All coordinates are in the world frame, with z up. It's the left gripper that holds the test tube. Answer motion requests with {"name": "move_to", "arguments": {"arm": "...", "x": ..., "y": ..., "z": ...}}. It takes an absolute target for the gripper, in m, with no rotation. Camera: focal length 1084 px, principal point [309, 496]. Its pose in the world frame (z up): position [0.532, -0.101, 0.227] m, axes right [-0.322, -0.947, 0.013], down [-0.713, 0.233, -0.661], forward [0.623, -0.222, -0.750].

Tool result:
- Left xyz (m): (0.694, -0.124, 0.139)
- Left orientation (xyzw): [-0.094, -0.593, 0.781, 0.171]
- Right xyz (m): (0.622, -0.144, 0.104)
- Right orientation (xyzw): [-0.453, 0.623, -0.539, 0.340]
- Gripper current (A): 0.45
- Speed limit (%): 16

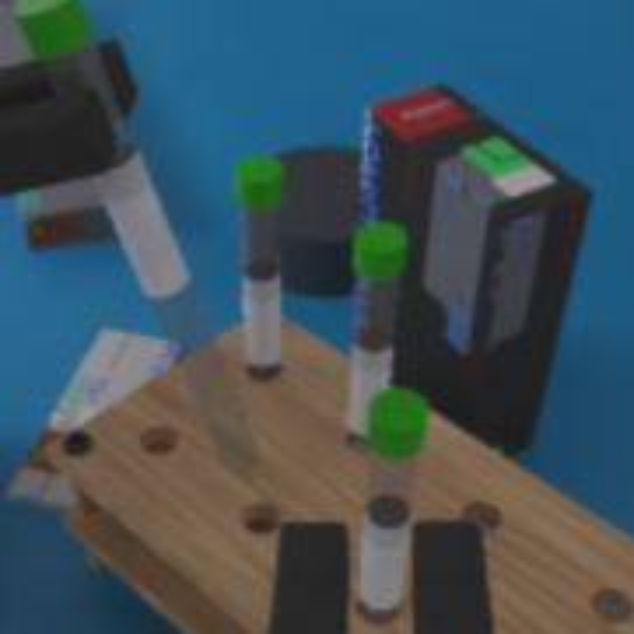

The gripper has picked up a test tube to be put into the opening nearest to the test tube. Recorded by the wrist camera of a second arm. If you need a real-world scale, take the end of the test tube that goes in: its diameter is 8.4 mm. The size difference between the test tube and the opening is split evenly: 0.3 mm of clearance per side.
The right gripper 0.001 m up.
{"name": "move_to", "arguments": {"arm": "right", "x": 0.622, "y": -0.144, "z": 0.105}}
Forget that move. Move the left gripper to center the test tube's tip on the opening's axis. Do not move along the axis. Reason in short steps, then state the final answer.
Now at (0.694, -0.124, 0.139)
Move by (-0.002, -0.002, 0.000)
x: 0.694 - 0.002 = 0.692
y: -0.124 - 0.002 = -0.126
z: 0.139 + 0.000 = 0.139
Answer: {"name": "move_to", "arguments": {"arm": "left", "x": 0.692, "y": -0.126, "z": 0.139}}
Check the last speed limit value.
16%
